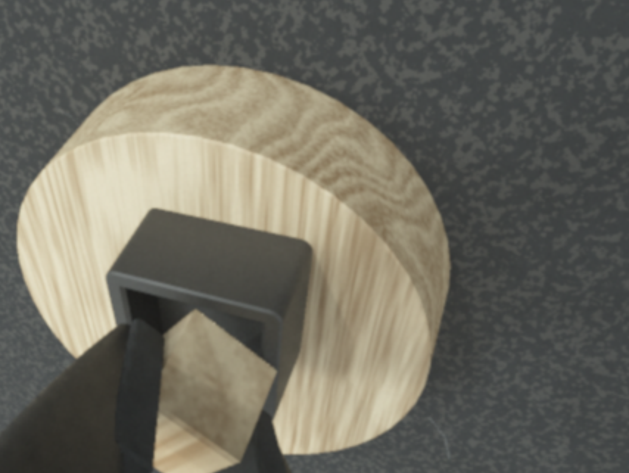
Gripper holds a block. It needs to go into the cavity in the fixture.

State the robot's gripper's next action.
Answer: Roll the block 36 degrees counterclockwise, as seen from its tail end. Shift the block 3 mm left and 4 mm away from the camera. Then slide it straight in.
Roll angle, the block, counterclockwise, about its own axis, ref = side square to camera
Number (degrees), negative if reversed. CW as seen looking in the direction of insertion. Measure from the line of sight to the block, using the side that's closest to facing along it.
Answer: -18
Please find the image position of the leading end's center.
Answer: [210, 356]
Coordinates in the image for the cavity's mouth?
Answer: [193, 353]
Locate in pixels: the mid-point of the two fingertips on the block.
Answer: [186, 392]
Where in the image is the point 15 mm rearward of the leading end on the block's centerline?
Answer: [178, 423]
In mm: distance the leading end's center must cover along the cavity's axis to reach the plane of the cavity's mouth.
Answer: 2 mm
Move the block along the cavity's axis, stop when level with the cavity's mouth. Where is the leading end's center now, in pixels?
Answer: [214, 349]
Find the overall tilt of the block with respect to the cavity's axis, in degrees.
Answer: 0
